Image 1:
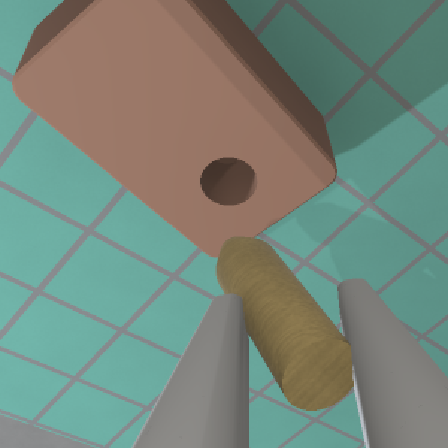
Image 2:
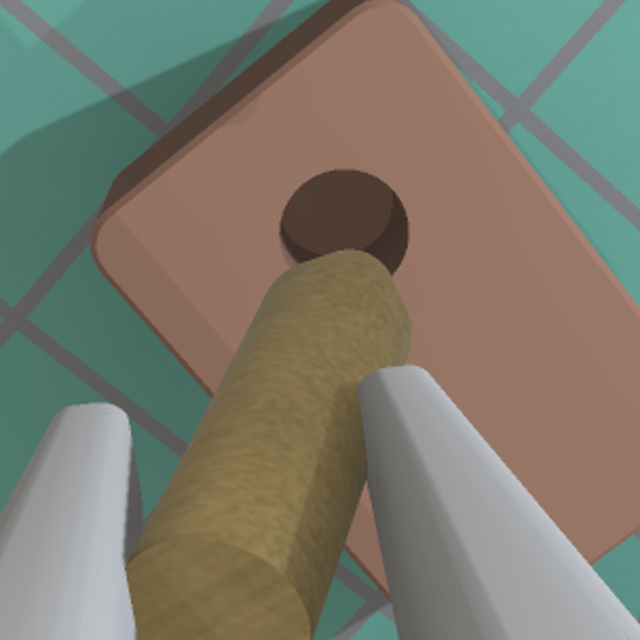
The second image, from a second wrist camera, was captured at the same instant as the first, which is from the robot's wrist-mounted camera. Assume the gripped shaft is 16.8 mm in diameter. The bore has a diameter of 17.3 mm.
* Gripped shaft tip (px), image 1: (236, 252)
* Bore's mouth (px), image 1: (229, 182)
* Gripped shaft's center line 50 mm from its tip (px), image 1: (300, 345)
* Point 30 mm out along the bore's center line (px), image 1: (232, 242)
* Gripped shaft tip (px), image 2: (353, 287)
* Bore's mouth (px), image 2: (344, 233)
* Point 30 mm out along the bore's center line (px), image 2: (359, 286)
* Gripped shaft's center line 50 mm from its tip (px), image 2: (246, 538)
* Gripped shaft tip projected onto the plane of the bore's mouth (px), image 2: (337, 227)
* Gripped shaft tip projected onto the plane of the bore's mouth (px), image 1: (232, 184)
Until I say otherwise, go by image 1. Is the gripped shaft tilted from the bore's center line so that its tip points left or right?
Left
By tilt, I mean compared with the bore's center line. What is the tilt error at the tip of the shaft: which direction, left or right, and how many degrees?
Left, 14°
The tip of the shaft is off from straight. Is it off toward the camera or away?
away
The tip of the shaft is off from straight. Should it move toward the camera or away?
toward
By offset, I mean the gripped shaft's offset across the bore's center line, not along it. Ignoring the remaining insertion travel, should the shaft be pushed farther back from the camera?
No.
